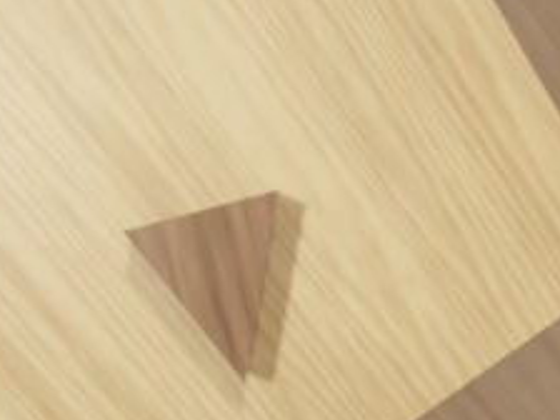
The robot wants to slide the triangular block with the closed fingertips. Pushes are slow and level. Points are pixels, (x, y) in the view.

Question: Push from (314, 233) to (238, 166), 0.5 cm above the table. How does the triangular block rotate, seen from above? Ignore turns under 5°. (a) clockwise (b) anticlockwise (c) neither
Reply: b
